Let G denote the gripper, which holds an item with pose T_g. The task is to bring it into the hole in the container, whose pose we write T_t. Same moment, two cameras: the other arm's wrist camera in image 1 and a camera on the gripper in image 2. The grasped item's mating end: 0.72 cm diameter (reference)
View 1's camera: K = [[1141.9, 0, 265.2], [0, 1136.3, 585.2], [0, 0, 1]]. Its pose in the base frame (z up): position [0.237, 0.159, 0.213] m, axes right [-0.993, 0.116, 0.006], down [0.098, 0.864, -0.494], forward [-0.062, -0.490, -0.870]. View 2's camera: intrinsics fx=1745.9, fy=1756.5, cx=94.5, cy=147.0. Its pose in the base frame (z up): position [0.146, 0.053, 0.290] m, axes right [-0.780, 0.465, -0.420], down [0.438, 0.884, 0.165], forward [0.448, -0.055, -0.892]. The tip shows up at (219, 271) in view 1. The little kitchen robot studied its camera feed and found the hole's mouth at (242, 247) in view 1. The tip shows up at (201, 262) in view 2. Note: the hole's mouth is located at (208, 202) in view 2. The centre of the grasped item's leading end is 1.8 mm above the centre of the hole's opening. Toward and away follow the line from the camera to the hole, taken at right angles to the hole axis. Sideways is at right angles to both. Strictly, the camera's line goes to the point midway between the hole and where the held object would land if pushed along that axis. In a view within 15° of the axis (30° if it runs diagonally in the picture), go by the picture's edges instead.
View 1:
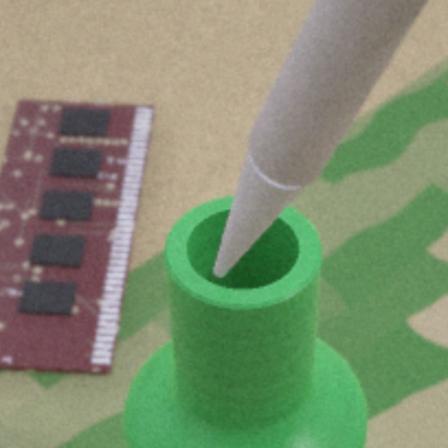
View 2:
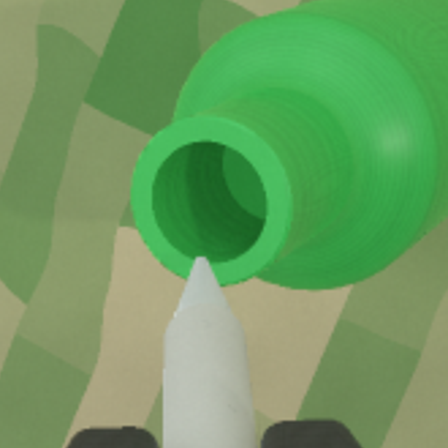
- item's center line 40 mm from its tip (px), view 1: (348, 39)
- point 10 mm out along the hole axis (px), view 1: (241, 182)
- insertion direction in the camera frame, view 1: [-0.01, 0.49, 0.87]
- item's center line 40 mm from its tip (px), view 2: (208, 409)
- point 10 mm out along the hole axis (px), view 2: (174, 220)
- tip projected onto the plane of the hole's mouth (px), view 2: (207, 258)
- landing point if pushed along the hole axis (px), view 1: (219, 282)

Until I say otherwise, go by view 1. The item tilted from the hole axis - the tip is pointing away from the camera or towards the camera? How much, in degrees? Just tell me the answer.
away, 15 degrees

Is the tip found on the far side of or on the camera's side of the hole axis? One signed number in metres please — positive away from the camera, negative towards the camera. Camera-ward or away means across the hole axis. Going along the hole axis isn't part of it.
-0.0058

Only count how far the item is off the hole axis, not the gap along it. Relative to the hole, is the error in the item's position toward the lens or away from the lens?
Toward the lens

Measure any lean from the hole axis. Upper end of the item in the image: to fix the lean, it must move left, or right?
left

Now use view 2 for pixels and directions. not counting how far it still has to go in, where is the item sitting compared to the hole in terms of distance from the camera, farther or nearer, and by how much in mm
farther, 3.6 mm
